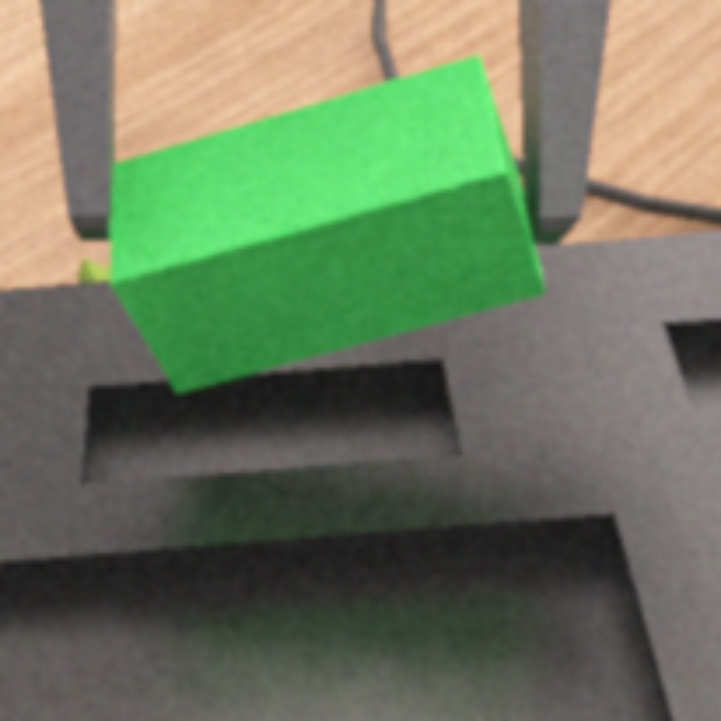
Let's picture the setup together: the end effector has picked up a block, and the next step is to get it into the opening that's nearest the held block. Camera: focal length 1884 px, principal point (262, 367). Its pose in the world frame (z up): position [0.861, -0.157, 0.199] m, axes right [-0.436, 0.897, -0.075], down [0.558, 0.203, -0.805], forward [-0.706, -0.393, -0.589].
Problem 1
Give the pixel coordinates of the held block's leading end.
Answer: (350, 285)
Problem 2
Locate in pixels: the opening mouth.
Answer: (268, 418)
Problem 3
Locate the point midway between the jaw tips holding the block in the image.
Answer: (322, 236)
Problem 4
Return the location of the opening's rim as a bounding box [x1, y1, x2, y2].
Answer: [80, 357, 461, 484]
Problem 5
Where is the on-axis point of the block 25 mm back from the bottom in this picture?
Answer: (299, 175)
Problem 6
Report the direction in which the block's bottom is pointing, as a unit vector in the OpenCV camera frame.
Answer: [0.32, 0.58, 0.75]
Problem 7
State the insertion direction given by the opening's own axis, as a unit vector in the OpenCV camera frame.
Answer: [0.08, 0.80, 0.59]
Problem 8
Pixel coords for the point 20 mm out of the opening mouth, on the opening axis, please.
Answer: (258, 312)
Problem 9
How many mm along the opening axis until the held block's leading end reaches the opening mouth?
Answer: 21 mm
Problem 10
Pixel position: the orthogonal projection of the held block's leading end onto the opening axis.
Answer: (257, 307)
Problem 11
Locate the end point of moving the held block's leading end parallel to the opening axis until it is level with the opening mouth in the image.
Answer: (356, 396)
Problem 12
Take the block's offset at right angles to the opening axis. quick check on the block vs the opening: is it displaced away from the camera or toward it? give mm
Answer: away from the camera, 4 mm
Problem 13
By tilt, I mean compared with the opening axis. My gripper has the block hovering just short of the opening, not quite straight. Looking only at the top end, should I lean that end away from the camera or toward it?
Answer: Away from the camera.
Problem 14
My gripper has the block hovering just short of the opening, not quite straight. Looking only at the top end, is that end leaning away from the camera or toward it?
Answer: Toward the camera.
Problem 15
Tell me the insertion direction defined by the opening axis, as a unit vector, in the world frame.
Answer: [0.00, 0.00, -1.00]
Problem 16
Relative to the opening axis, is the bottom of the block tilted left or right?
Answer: Right
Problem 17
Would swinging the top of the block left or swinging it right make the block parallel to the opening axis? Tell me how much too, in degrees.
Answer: Right, 14.6 deg
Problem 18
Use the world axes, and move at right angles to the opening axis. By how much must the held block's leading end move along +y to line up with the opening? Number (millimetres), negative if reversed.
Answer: -10
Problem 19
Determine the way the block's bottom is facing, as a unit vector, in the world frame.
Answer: [-0.34, 0.11, -0.93]
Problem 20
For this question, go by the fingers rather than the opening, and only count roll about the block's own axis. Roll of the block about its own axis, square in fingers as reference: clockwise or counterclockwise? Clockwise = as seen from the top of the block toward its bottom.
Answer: Counterclockwise
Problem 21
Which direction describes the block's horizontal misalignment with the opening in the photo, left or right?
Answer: Right
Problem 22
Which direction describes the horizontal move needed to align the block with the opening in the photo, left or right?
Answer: Left
